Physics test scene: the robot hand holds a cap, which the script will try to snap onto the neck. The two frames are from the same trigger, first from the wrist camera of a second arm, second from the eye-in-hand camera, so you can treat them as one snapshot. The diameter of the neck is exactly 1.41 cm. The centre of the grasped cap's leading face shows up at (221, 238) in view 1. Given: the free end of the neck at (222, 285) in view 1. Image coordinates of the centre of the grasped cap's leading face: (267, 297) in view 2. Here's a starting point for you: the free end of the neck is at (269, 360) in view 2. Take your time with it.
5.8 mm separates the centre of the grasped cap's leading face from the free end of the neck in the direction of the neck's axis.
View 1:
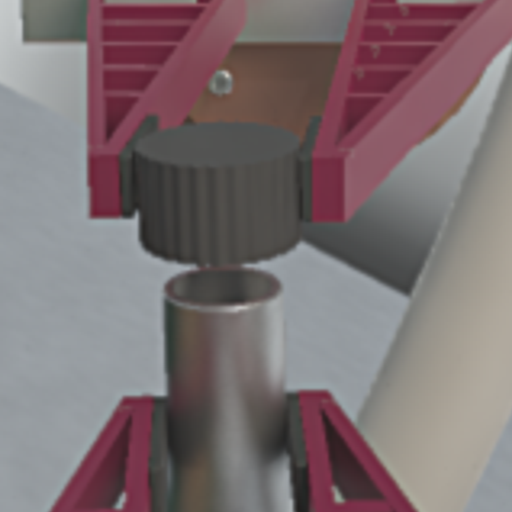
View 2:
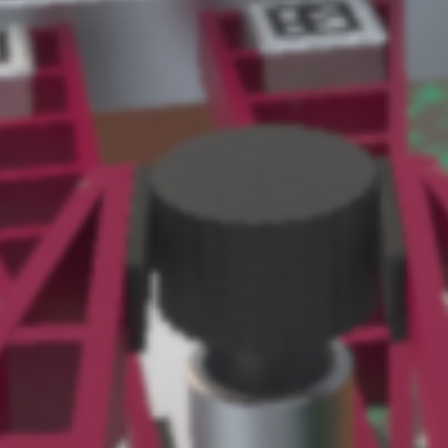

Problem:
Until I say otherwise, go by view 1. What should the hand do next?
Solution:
It's lined up and straight, so guide it straight on.
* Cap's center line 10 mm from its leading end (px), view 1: (218, 154)
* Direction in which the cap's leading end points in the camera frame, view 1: [0.03, 0.98, 0.21]
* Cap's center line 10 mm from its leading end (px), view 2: (263, 187)
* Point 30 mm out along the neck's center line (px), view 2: (258, 26)
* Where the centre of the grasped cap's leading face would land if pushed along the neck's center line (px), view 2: (269, 360)
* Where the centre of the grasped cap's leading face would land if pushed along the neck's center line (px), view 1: (222, 285)
